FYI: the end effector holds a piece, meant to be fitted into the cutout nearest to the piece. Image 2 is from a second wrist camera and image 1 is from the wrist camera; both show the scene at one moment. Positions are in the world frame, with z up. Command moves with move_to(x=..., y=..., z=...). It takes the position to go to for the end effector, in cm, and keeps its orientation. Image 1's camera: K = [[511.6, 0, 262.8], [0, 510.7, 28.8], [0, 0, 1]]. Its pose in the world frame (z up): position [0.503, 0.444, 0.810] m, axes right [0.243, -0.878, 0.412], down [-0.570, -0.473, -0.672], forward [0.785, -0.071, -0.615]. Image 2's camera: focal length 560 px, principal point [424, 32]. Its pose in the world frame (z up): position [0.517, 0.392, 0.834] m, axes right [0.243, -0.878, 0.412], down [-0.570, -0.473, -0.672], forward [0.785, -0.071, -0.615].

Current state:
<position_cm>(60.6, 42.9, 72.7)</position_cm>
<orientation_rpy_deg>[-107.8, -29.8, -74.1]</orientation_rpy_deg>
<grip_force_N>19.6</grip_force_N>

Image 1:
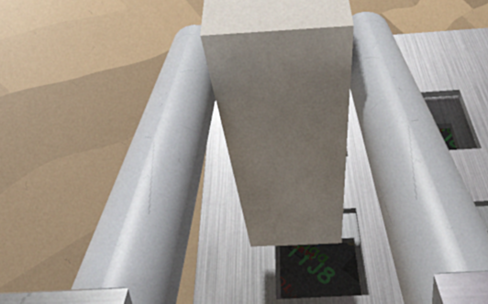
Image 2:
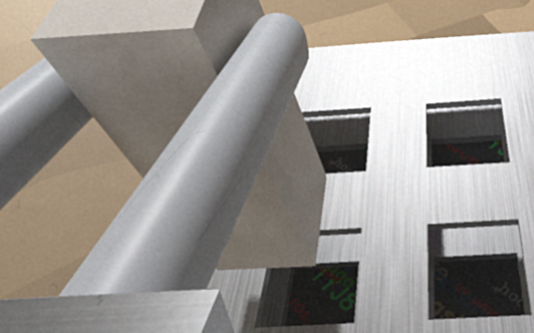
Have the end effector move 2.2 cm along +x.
move_to(x=62.8, y=42.9, z=72.7)
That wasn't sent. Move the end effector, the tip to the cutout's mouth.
move_to(x=60.3, y=41.0, z=71.1)
